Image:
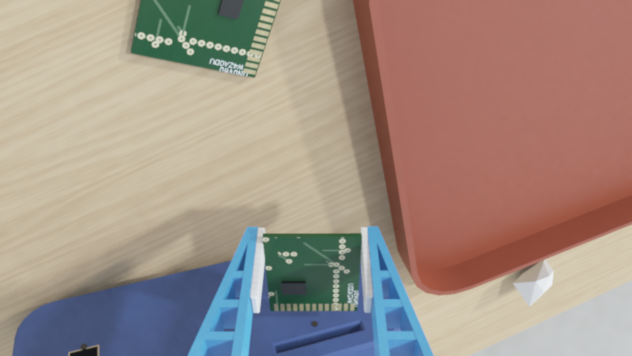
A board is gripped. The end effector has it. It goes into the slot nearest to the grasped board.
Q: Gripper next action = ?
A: Twist the board 17° anticlockwise, as seen from its tail end. Move the board 1.6 mm to the right and 5.0 mm toward the viewer. Then slide it straight in.
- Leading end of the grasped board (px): [313, 309]
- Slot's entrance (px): [319, 336]
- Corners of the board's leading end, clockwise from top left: [270, 307], [356, 307], [357, 311], [270, 311]
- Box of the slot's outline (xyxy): [274, 321, 362, 352]
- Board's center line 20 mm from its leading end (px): [312, 268]
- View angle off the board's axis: 36°
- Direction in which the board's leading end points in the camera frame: [0.01, 0.76, 0.65]
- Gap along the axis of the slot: 7.7 mm
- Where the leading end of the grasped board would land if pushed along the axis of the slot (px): [314, 323]
